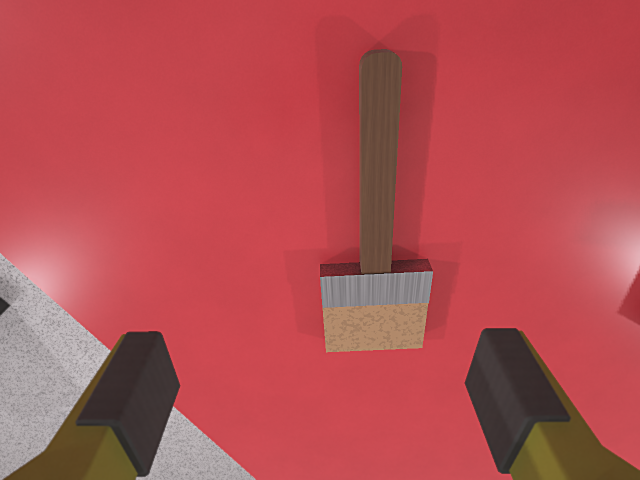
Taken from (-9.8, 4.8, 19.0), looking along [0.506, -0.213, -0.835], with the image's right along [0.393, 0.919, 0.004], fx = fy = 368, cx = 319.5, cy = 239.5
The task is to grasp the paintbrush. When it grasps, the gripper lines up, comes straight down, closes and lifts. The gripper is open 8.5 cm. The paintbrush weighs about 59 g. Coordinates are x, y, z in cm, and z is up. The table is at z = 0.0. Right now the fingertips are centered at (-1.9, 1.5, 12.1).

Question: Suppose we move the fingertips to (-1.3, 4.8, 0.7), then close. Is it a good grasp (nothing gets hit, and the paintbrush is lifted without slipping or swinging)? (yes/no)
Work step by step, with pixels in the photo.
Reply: Open fingertips: (302, 174) and (461, 172)
Their height above the table: 0.7 cm
Way in: clear.
The fingers overlap it by 0.5 cm from their tips.
Width at the pads: 1.7 cm
Once gripped, the pads press on it head-on.
Weight: about 59 g
Center of mass: (374, 270), 6.6 cm horizontally from the middle of where it's gripped
The pads can hold that.
Answer: yes

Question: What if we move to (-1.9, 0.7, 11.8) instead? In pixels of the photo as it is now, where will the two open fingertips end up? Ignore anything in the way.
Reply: (151, 359) and (439, 356)

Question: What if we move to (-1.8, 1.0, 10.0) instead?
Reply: (182, 314) and (433, 312)

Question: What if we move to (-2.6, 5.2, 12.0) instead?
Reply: (277, 302) and (607, 298)
